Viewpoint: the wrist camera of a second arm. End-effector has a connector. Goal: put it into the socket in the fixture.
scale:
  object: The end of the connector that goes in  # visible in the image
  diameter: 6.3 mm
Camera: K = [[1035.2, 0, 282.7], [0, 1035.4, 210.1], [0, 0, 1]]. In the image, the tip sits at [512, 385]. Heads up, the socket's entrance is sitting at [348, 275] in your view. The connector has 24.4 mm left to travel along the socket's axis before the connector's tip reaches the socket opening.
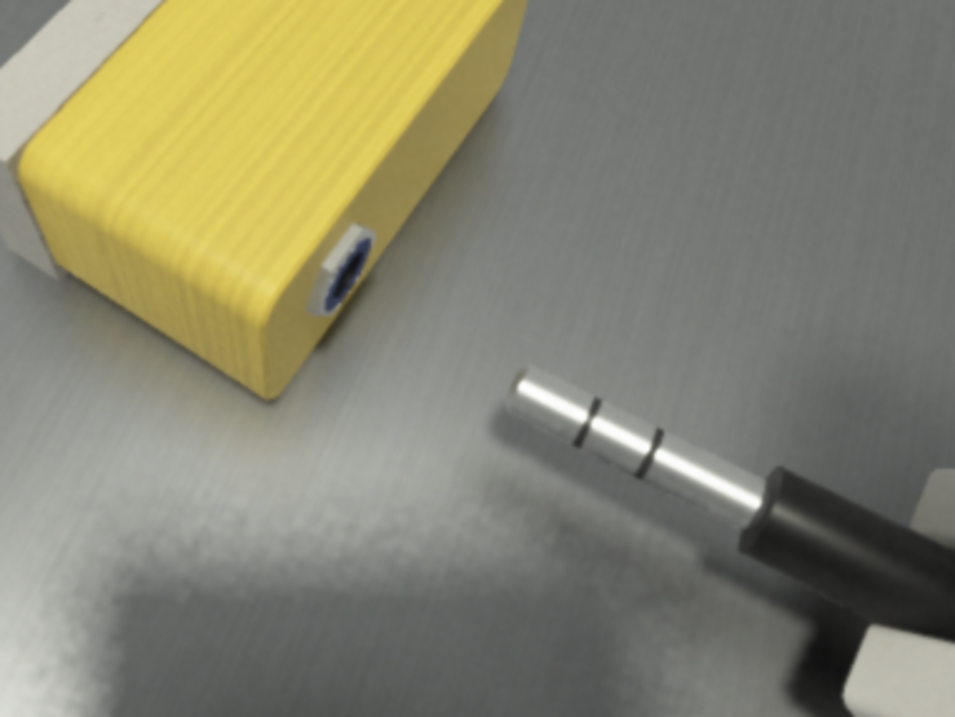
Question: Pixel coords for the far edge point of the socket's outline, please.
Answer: [353, 278]
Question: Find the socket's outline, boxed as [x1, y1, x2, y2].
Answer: [333, 251, 362, 298]
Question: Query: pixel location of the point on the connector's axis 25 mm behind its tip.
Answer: [716, 487]
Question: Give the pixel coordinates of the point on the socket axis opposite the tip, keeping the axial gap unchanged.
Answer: [518, 375]
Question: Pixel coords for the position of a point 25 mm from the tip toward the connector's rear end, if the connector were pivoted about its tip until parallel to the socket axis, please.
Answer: [709, 502]
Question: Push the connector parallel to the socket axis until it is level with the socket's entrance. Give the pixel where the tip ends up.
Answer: [341, 283]
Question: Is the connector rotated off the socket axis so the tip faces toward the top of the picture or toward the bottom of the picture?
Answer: Down
